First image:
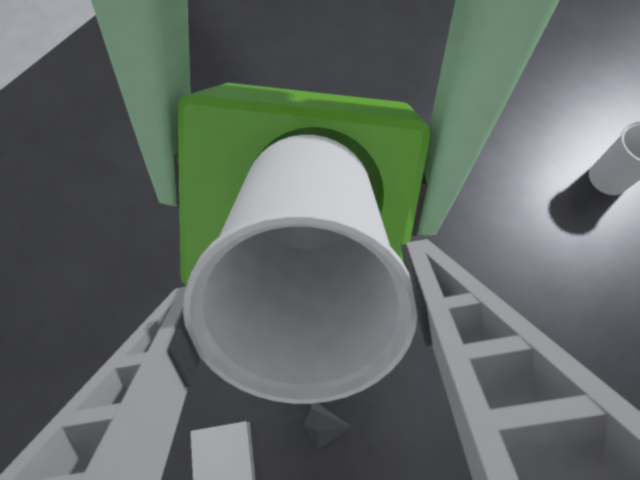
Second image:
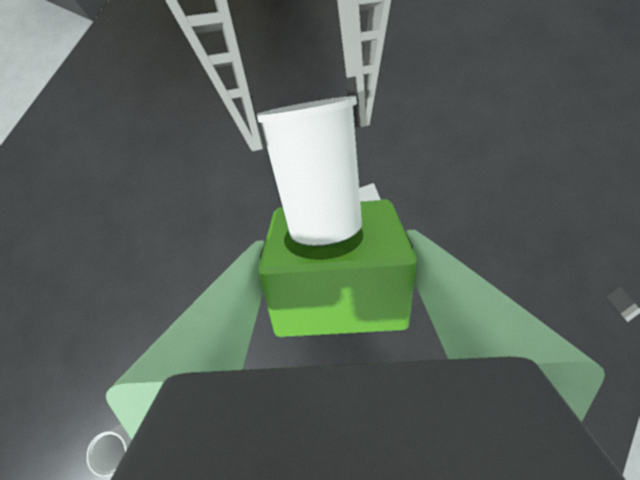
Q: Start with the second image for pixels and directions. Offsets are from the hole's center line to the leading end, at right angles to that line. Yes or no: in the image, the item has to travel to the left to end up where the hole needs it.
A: Yes
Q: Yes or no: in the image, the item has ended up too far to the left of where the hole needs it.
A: No
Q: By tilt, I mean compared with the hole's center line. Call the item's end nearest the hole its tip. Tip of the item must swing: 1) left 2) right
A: 1
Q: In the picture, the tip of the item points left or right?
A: right
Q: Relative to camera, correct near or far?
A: Far
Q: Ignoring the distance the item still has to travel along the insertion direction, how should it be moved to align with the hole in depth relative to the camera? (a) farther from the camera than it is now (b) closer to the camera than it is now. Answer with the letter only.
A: a
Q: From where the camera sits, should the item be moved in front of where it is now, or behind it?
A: behind
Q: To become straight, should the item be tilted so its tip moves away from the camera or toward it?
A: It should be tilted so its tip moves away from the camera.
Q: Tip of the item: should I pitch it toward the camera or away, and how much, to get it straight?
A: Away, 6°
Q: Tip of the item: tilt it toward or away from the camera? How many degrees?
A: Away, 6°
